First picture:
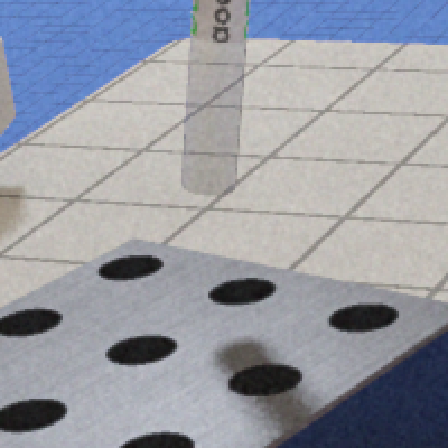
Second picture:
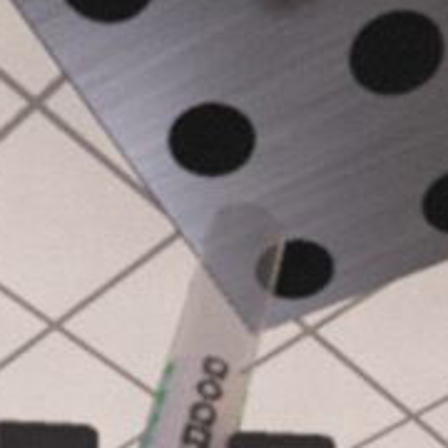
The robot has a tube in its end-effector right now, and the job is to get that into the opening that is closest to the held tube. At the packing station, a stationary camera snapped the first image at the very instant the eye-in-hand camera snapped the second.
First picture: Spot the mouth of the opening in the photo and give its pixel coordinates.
[242, 291]
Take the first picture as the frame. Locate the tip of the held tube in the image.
[208, 189]
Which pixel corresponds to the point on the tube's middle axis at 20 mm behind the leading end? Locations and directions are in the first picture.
[214, 102]
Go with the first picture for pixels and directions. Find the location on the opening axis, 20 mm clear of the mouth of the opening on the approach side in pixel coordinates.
[231, 211]
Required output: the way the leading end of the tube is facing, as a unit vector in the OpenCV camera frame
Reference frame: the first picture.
[-0.11, 0.93, 0.36]
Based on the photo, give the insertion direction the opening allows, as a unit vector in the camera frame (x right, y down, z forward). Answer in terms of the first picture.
[0.08, 0.89, 0.45]
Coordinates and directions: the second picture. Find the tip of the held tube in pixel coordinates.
[247, 230]
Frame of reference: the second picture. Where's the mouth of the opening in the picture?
[211, 141]
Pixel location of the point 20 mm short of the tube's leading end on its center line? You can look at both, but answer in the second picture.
[224, 314]
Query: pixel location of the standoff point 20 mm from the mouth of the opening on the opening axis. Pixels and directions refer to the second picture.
[213, 209]
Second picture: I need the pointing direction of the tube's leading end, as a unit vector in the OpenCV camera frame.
[0.21, -0.72, 0.67]
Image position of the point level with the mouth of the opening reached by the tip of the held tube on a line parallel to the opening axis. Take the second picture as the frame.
[241, 134]
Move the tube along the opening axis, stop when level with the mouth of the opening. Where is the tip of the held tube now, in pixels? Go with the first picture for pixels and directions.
[223, 299]
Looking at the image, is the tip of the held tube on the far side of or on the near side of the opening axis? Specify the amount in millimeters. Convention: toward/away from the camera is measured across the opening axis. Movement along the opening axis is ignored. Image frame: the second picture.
Near side, 1.0 mm
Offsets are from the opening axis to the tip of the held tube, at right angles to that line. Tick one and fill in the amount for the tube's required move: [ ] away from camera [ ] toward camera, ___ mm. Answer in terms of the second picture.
Away from camera, 1.0 mm
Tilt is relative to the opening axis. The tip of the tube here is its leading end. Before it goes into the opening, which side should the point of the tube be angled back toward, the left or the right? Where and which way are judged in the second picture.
It should be angled back toward the left.
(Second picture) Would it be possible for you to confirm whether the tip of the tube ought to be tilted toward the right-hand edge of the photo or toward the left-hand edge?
It ought to be tilted toward the left-hand edge.
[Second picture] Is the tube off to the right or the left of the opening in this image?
The right
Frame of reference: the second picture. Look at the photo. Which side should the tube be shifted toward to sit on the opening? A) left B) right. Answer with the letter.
A
